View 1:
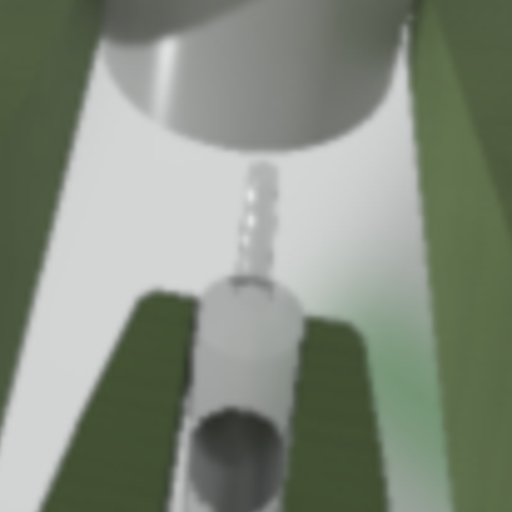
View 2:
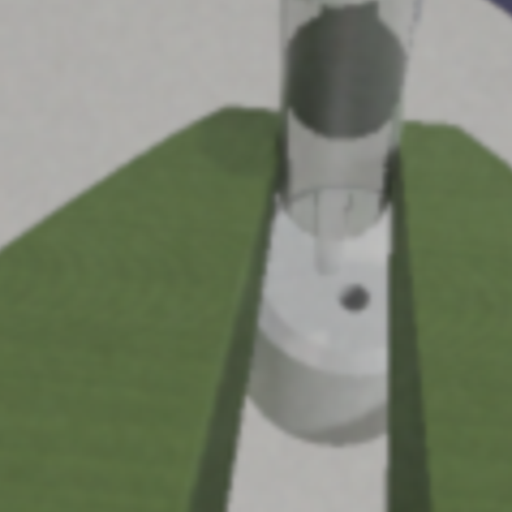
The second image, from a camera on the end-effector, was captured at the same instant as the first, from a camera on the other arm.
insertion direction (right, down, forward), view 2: [-0.04, 0.59, 0.81]
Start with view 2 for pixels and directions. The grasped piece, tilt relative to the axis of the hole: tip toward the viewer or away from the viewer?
away
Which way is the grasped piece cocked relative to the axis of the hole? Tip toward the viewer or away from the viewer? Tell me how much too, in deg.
7° away
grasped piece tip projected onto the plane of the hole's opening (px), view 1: [274, 105]
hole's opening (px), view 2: [354, 297]
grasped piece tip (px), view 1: [263, 171]
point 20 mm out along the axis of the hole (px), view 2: [371, 224]
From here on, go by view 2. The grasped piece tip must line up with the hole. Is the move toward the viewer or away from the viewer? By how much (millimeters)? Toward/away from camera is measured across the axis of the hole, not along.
2 mm away
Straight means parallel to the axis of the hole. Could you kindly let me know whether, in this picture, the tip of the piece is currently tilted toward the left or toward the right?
The tip is tilted toward the right.
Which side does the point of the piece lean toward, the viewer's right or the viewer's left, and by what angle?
The viewer's right, 2°
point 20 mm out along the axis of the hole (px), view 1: [215, 216]
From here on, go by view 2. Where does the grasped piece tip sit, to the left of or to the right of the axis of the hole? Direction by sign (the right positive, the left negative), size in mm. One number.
-4
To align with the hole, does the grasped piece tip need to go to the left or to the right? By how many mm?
4 mm right
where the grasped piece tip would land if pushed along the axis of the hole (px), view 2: [321, 299]
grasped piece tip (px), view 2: [328, 264]
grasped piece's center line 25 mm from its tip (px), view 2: [335, 179]
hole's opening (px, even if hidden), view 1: [232, 91]
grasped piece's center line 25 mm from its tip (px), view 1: [248, 332]
